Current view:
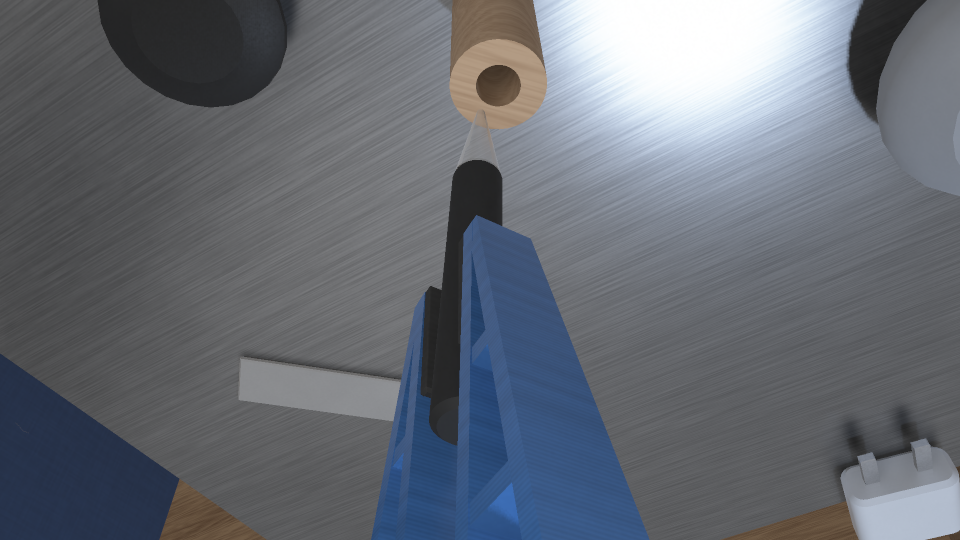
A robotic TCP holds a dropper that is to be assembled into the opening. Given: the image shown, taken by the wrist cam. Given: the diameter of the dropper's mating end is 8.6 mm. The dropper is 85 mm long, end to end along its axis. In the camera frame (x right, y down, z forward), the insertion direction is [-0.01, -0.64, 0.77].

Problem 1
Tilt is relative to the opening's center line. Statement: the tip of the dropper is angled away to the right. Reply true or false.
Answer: true
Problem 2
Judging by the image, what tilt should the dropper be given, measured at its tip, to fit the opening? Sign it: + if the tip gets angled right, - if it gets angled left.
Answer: -2.0°
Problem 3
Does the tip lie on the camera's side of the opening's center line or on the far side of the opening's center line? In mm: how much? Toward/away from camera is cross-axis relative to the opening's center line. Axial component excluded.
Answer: Camera's side, 2.6 mm
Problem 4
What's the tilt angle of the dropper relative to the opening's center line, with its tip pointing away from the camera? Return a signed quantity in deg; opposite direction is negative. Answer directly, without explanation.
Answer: 2.1
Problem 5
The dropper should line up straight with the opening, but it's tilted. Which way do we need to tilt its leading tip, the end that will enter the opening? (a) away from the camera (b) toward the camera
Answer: b
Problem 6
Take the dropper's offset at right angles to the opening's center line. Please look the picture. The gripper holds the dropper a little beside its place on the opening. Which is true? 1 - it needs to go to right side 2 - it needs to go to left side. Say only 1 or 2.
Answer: 1
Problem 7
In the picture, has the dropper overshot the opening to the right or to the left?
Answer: It has overshot to the left.
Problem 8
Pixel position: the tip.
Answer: x=480, y=113
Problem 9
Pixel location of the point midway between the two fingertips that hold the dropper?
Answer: x=470, y=274
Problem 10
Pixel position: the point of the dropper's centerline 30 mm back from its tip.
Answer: x=477, y=189
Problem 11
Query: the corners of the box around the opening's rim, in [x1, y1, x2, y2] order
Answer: [476, 64, 520, 106]
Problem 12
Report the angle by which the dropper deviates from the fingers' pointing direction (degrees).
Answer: 3.2°
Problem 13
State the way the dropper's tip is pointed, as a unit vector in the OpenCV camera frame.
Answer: [0.02, -0.62, 0.79]
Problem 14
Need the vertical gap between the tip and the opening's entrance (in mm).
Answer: 16.9 mm
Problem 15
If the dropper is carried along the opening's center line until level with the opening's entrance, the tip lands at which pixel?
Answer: x=479, y=76
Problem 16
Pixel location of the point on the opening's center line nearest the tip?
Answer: x=501, y=123
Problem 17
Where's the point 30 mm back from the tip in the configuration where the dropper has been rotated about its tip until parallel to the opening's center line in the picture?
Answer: x=483, y=194
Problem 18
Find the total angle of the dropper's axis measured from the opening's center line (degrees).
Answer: 2.9°
